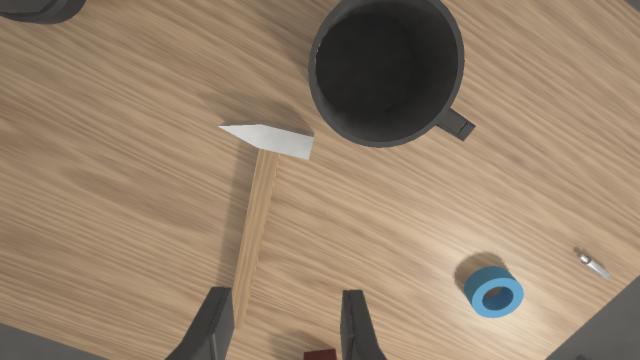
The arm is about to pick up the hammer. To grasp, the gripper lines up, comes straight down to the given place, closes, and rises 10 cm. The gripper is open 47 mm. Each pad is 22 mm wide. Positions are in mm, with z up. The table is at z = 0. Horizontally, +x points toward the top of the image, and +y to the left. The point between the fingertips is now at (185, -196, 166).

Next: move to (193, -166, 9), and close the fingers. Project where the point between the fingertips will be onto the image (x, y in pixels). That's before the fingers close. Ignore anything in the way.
(268, 169)

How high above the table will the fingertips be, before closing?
9 mm

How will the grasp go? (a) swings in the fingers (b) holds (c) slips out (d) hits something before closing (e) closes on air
b

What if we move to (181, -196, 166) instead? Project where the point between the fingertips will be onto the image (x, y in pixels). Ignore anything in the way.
(287, 314)

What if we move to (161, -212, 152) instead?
(321, 323)

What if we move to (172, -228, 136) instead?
(351, 283)

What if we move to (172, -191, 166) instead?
(276, 330)
